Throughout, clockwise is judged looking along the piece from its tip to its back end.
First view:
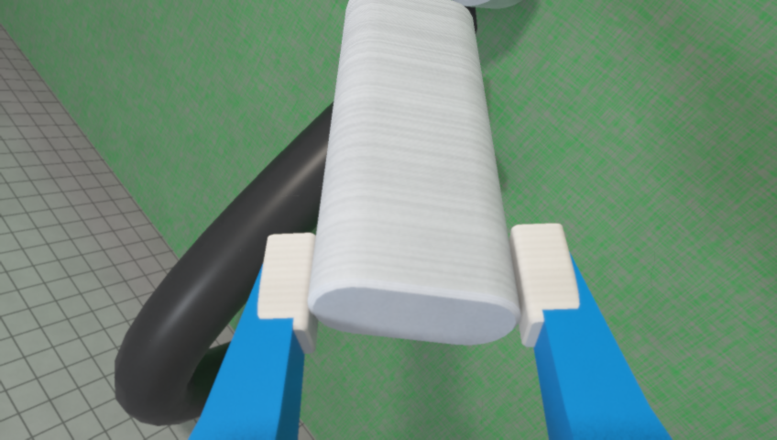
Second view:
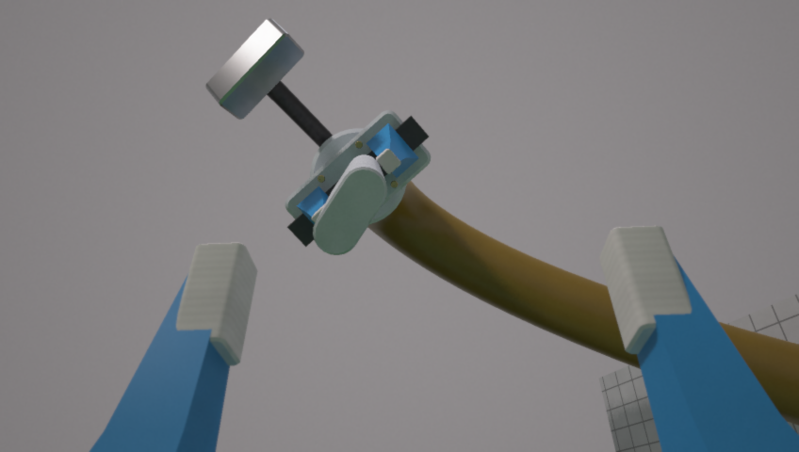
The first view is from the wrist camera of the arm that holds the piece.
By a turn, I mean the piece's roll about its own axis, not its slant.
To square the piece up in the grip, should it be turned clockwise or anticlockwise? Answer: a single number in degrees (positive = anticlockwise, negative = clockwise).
-15
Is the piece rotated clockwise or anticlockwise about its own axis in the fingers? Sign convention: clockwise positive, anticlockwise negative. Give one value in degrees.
-15
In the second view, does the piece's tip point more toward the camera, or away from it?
toward
